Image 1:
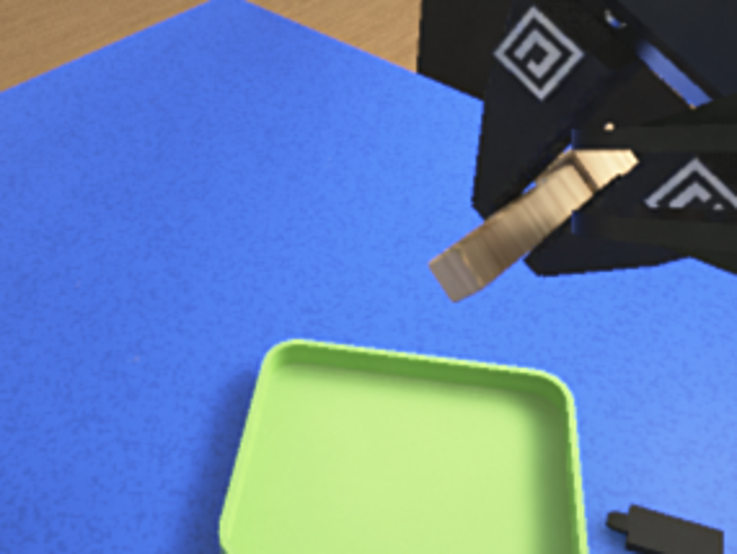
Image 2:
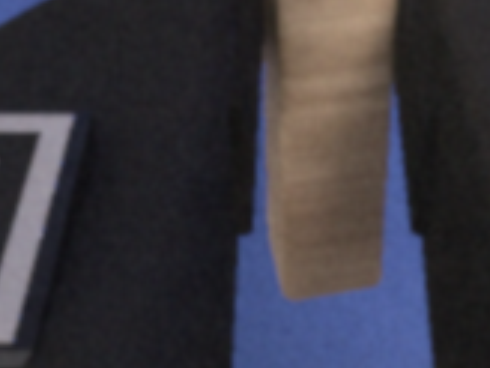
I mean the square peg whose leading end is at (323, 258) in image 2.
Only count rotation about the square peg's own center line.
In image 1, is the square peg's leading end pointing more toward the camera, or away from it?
toward
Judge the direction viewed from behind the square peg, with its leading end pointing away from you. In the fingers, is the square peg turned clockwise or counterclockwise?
counterclockwise
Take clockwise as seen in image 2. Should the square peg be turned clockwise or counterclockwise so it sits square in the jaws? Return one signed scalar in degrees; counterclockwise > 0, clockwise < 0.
-12
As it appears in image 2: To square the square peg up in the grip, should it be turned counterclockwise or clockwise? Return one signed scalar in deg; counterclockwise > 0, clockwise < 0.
-12
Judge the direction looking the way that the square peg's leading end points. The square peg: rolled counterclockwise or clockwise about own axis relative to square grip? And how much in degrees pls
counterclockwise, 12°
